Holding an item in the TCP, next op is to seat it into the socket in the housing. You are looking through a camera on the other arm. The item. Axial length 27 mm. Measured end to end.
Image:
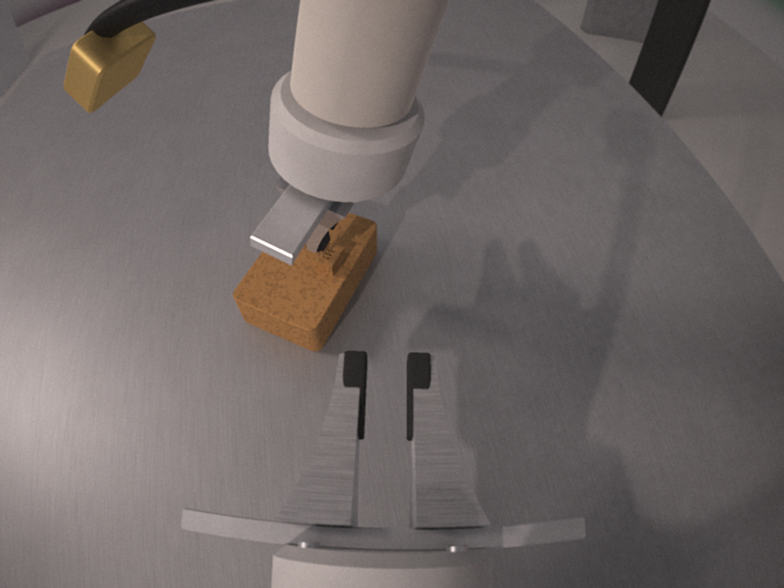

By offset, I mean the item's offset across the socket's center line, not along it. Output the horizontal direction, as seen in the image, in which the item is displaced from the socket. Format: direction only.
left
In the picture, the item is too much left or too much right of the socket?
Too much left
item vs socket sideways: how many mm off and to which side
2.4 mm, left
